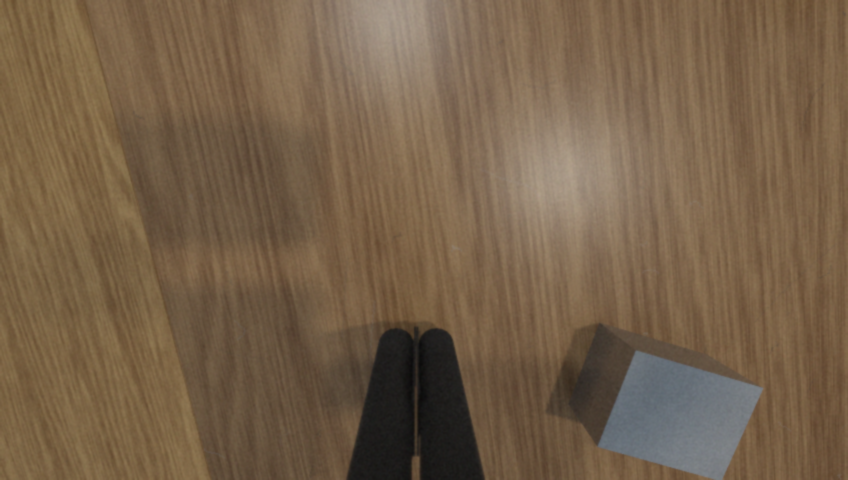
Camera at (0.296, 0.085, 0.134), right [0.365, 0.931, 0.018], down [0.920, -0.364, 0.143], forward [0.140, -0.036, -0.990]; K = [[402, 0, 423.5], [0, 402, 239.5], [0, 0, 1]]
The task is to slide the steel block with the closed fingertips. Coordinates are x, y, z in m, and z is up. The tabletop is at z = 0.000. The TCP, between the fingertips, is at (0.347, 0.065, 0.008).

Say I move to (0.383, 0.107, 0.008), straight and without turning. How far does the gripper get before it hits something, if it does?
About 0.047 m

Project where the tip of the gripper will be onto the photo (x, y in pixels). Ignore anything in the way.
(572, 400)
